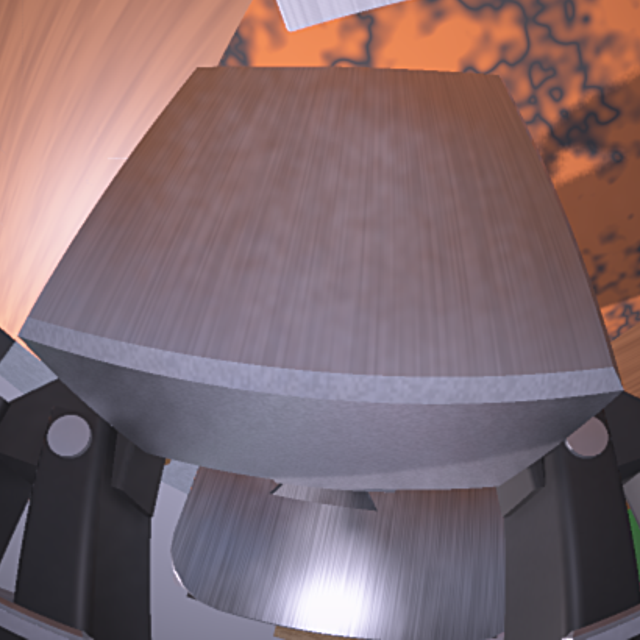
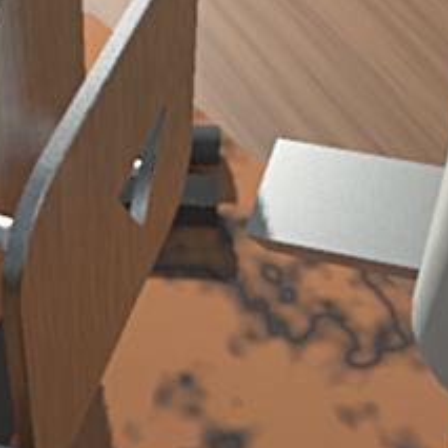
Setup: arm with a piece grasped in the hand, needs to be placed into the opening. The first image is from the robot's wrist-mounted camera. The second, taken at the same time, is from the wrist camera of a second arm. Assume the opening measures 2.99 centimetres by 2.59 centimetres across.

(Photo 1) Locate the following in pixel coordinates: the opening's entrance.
(328, 476)

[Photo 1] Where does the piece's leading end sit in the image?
(338, 458)

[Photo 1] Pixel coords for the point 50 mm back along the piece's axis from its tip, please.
(335, 363)

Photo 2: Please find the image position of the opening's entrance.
(142, 176)

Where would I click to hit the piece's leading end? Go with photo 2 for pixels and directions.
(263, 207)

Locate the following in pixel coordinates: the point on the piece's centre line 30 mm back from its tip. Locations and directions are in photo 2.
(408, 235)

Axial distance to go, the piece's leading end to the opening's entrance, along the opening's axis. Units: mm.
28.0 mm

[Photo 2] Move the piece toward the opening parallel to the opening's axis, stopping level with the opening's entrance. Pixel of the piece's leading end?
(137, 172)

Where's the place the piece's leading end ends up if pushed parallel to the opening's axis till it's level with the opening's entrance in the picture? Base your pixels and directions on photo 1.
(336, 492)

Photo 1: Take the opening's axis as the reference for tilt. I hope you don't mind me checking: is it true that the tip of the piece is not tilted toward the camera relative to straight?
Yes

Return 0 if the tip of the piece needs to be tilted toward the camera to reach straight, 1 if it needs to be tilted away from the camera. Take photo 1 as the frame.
0

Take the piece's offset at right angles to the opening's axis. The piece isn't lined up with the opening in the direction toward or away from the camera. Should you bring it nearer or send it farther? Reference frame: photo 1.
Farther

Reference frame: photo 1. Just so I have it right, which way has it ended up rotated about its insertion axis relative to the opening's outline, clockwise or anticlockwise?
Anticlockwise

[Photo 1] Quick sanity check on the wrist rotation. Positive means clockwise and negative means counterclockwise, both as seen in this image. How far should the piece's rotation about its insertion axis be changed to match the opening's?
4°

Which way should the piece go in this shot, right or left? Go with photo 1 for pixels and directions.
It should go left.

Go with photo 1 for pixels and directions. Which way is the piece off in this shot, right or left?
It's off to the right.

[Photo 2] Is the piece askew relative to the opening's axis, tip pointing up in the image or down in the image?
Down

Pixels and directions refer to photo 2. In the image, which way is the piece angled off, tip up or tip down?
Tip down
